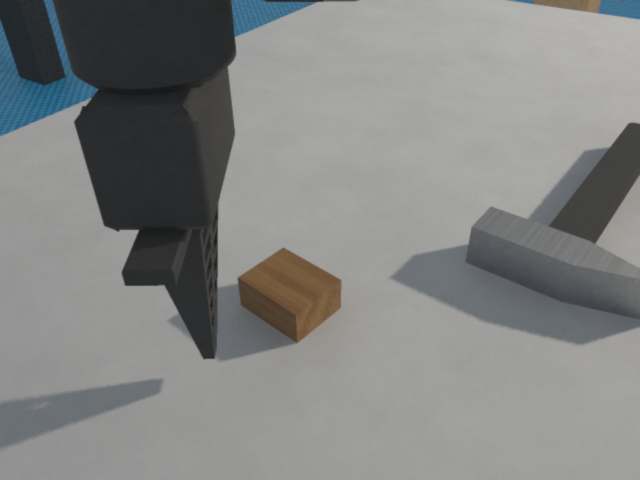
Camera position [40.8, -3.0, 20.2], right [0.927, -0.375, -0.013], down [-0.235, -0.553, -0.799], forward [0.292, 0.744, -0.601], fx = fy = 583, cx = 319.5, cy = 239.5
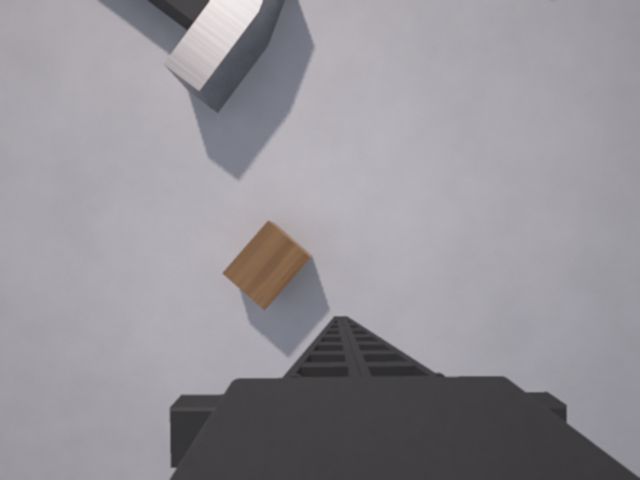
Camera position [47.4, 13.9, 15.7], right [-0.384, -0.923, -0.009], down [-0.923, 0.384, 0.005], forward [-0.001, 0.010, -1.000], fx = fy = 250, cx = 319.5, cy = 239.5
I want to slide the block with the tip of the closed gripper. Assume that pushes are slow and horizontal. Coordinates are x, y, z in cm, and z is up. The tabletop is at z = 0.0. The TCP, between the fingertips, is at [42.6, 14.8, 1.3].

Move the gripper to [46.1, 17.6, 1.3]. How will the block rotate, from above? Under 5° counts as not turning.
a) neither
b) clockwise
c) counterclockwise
b

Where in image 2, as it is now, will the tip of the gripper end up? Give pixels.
[272, 282]
